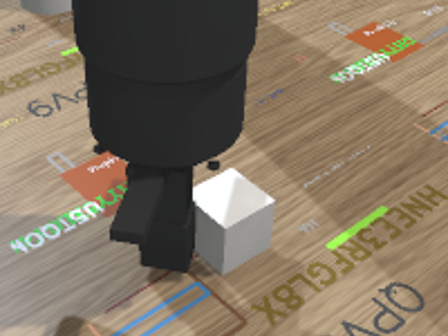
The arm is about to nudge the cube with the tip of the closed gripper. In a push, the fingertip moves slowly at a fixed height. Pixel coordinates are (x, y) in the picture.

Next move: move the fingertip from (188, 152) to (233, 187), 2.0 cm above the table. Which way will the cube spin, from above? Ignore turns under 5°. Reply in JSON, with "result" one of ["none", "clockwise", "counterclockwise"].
{"result": "clockwise"}
